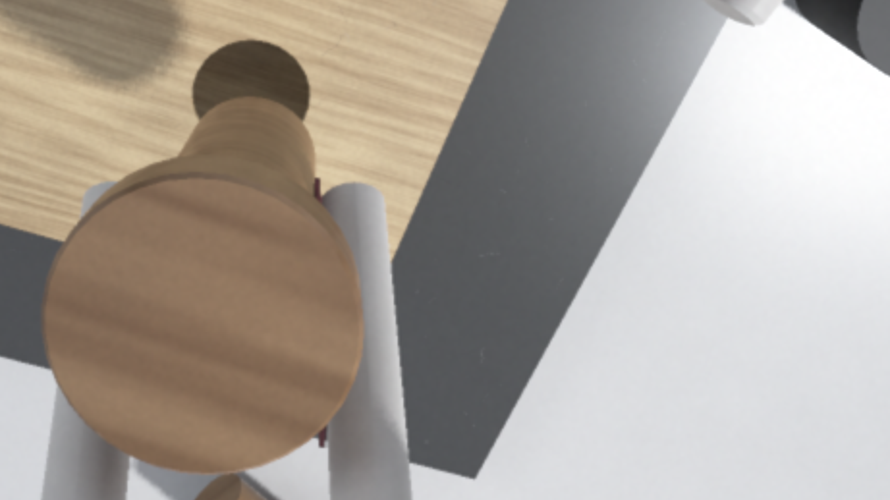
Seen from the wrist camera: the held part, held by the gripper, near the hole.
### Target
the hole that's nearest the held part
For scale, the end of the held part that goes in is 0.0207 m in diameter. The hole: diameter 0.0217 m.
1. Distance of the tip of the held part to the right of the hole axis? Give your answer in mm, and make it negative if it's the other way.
+0.1
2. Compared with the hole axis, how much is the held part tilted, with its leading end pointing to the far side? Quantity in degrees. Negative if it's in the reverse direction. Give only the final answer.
+11.9
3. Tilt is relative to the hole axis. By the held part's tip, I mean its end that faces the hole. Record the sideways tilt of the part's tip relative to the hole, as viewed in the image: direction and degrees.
Right, 3.5°
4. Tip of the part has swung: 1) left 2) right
2
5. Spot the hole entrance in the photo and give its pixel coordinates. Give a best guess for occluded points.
(251, 97)
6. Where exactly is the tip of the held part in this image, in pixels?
(250, 161)
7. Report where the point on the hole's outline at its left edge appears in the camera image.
(191, 96)
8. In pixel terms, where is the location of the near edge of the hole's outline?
(251, 39)
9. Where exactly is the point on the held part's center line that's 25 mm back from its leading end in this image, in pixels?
(239, 201)
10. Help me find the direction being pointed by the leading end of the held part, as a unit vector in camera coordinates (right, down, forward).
[0.05, -0.29, 0.96]
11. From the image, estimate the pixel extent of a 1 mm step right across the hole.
5.5
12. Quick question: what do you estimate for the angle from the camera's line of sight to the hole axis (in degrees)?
21.3
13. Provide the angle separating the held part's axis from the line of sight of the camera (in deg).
13.1
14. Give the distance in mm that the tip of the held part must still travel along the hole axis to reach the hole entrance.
28.7 mm
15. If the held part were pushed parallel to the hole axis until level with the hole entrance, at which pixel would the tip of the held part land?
(251, 95)
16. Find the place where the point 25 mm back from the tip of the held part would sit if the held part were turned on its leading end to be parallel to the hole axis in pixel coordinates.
(249, 236)
